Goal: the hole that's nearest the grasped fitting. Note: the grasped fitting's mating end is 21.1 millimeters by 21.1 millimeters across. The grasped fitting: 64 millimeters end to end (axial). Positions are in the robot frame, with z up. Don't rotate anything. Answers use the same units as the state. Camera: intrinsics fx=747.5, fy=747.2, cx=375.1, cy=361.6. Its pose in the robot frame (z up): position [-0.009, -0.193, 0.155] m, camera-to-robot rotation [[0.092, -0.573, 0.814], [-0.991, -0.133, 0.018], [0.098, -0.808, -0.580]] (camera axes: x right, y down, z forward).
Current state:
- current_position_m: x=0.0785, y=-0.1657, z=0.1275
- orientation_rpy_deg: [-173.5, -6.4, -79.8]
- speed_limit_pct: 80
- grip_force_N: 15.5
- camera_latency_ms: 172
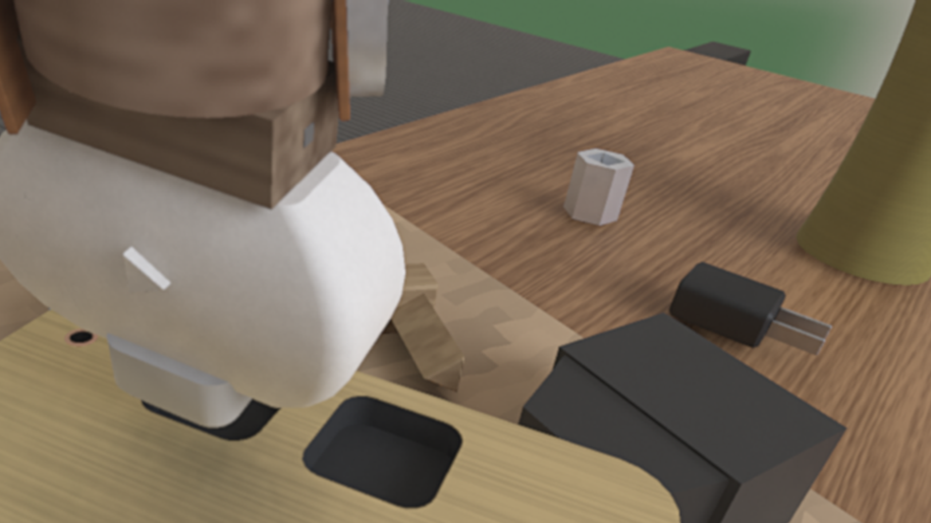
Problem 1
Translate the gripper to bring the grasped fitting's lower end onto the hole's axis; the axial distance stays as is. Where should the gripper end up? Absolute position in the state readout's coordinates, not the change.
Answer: x=0.0847, y=-0.1674, z=0.1275
